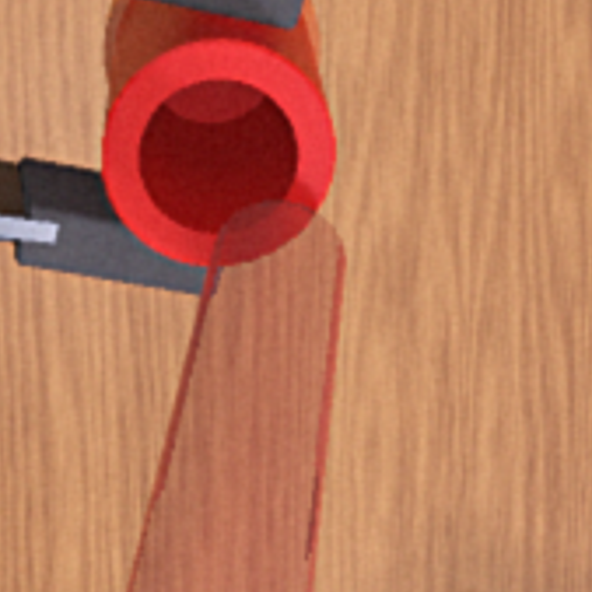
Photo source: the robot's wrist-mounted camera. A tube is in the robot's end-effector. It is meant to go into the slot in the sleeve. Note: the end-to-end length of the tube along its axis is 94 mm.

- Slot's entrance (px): (218, 158)
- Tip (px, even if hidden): (279, 258)
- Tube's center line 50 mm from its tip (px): (234, 509)
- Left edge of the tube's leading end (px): (219, 262)
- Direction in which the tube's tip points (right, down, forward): [0.16, -0.58, 0.80]
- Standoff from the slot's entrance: 2.4 mm
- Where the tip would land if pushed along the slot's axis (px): (278, 251)
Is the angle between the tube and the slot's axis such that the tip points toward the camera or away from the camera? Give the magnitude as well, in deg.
Toward, 4.0°
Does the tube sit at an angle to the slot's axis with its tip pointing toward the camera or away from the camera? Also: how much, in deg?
Toward, 4.0°
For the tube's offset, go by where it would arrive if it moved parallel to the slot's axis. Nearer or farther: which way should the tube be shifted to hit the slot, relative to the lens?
Nearer
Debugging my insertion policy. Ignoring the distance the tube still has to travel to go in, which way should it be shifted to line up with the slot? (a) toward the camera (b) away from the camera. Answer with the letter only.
a
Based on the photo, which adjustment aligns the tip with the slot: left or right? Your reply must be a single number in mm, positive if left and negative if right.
+5.8
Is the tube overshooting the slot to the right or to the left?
right
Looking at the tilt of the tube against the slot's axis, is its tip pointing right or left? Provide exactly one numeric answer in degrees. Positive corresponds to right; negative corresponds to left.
+8.0
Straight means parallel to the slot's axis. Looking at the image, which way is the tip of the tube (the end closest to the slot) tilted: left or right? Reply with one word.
right
